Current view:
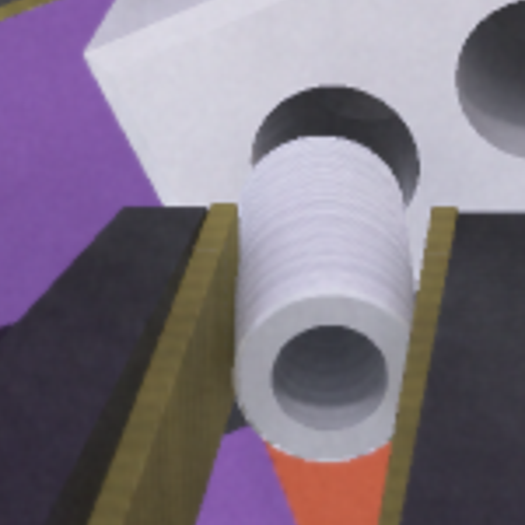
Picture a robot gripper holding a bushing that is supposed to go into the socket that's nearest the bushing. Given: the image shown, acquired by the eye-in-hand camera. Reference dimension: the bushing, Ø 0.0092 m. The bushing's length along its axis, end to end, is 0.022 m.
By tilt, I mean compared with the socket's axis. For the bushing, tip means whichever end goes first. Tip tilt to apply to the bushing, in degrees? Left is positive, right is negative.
-7°
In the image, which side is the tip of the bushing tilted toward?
Left
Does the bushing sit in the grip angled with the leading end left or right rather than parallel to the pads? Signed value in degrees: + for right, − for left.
-7
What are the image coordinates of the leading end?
(321, 214)
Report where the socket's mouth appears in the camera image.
(335, 165)
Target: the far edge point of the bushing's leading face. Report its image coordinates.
(301, 288)
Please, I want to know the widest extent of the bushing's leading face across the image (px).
167
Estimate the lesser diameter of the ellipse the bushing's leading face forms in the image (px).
153
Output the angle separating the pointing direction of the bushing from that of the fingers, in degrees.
7
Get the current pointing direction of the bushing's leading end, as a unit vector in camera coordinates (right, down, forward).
[-0.12, -0.38, 0.92]
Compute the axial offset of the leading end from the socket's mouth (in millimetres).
7.2
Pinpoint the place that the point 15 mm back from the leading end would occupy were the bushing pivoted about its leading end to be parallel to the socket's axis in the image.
(291, 323)
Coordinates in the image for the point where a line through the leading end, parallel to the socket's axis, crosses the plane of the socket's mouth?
(333, 168)
